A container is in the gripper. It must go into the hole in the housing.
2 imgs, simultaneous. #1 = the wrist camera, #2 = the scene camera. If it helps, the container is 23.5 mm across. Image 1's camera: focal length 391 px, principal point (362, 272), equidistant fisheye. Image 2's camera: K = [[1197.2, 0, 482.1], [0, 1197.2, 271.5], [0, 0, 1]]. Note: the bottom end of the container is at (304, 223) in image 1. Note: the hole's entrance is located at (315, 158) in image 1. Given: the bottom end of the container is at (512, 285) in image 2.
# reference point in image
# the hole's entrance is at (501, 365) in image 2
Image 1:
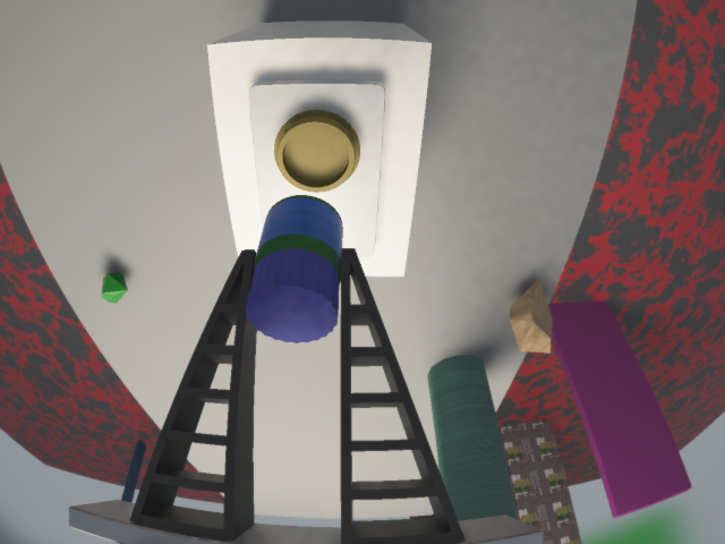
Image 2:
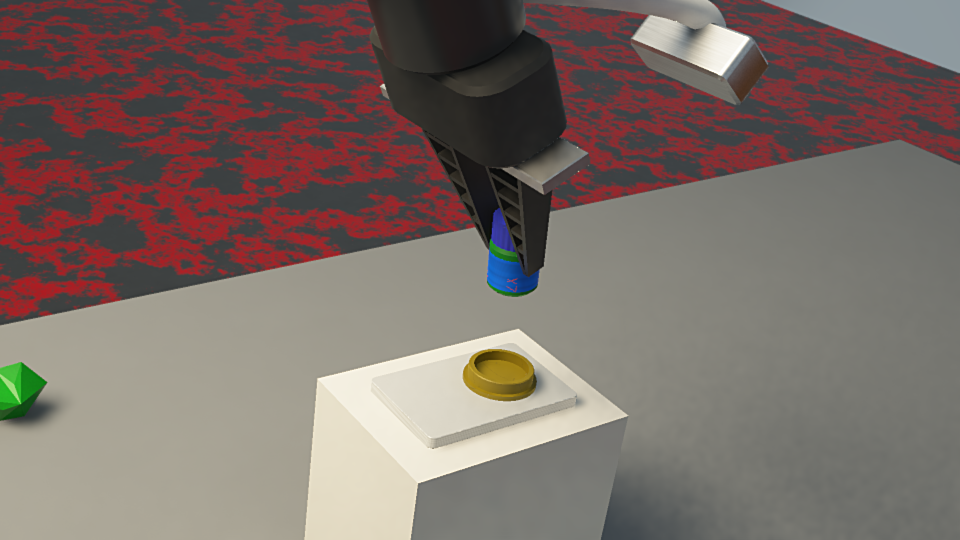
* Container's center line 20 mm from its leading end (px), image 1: (297, 269)
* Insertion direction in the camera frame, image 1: [-0.02, -0.65, 0.76]
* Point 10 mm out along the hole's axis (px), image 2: (504, 347)
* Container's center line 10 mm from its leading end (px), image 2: (513, 266)
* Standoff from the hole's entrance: 43.7 mm
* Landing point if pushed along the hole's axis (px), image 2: (498, 366)
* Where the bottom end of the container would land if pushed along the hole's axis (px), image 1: (316, 162)

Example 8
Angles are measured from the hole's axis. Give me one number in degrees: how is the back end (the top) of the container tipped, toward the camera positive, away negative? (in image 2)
+3.2°

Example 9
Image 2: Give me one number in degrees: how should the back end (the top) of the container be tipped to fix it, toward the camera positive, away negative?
-3.2°

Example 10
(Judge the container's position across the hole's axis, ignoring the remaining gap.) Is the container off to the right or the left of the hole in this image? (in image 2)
The left

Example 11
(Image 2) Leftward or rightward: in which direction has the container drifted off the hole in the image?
Leftward

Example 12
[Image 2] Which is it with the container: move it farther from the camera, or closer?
Move it farther from the camera, 1.3 mm.

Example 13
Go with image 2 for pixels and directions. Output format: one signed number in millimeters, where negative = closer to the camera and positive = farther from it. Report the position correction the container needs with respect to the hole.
1.3

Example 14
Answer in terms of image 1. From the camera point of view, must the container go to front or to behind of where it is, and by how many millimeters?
To front, 1.7 mm

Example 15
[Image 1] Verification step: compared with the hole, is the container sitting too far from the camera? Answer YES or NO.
YES
